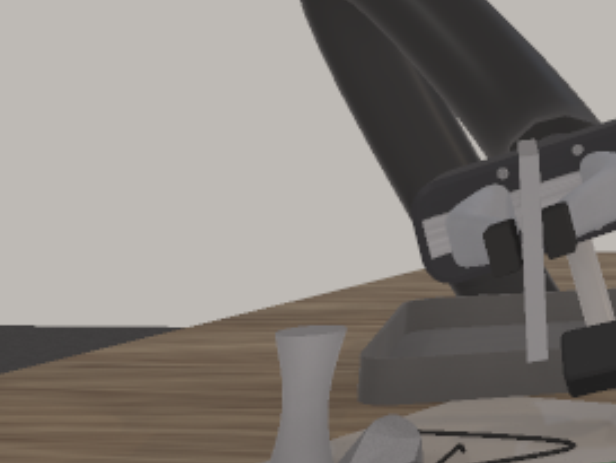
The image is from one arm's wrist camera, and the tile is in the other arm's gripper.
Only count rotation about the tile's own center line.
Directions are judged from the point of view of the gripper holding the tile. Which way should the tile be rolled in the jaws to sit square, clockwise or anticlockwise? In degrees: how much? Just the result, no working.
Clockwise, 11.9°
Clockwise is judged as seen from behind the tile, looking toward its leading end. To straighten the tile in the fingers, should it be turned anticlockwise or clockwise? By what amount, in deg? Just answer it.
Clockwise, 11.9°
